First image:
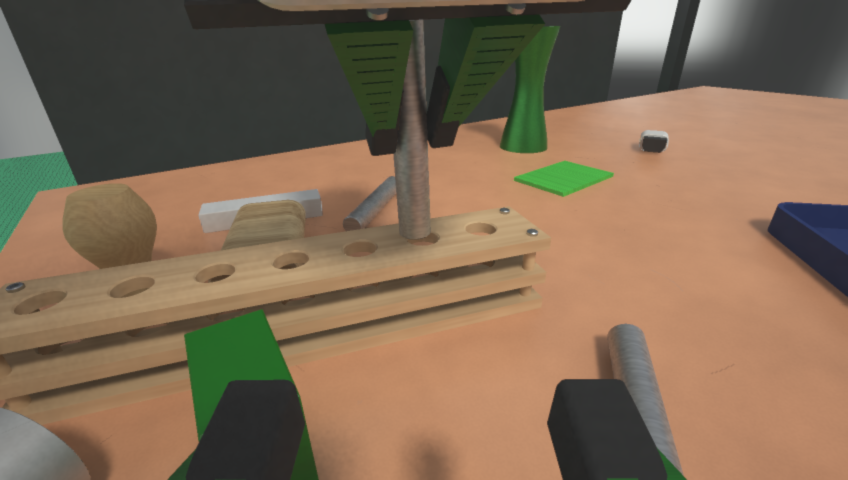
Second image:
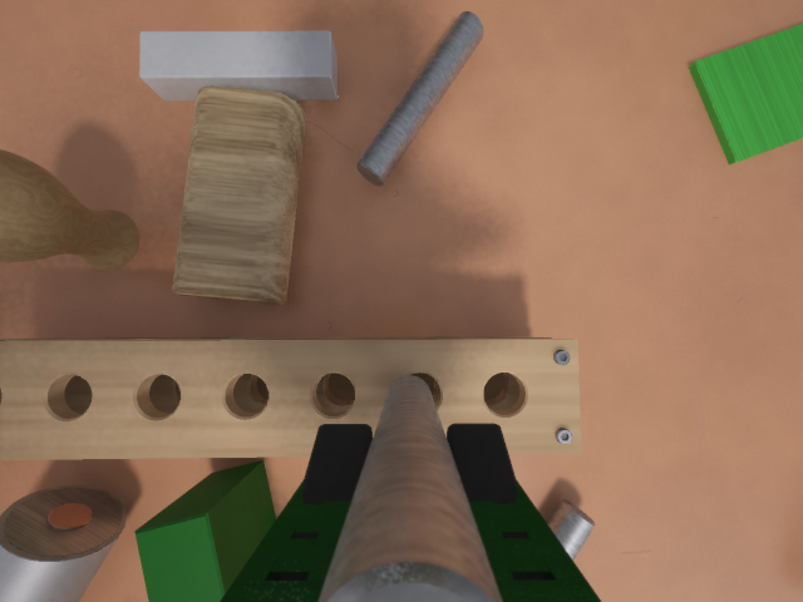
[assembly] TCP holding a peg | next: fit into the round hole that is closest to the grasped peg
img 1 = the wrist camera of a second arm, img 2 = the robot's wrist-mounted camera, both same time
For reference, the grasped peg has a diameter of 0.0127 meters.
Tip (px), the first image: x=415, y=233
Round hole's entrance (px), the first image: x=422, y=237
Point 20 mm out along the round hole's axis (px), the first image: x=421, y=191
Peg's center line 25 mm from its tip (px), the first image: x=411, y=173
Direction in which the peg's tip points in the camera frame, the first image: [0.04, 0.88, 0.47]
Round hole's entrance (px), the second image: x=419, y=394
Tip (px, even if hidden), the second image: x=409, y=396
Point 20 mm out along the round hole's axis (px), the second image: x=424, y=411
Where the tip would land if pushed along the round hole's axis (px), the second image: x=409, y=394
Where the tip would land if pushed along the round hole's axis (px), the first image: x=415, y=238

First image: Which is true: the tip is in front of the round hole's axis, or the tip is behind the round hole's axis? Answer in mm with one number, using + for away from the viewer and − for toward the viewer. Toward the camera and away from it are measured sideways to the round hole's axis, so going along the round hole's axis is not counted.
-1

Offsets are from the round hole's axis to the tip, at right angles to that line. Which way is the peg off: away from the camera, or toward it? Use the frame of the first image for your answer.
toward

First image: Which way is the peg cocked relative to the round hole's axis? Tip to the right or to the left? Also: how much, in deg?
1° right

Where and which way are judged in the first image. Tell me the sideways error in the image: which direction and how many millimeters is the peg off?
Left, 3 mm

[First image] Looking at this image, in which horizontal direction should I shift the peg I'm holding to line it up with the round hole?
To the right.

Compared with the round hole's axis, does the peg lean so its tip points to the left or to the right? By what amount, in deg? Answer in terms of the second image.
1° right

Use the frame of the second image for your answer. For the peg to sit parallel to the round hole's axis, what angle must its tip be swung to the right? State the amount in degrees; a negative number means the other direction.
-1
